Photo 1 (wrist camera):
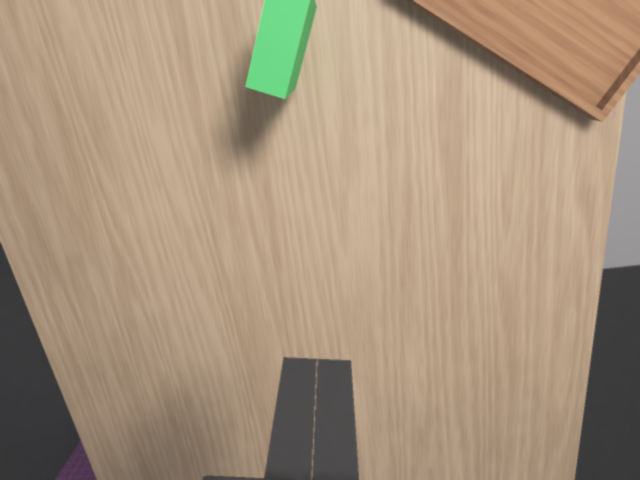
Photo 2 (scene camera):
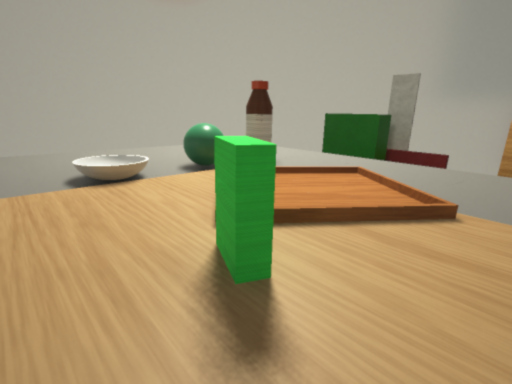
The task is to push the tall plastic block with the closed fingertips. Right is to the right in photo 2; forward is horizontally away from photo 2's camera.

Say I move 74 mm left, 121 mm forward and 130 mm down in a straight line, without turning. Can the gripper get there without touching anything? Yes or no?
Yes
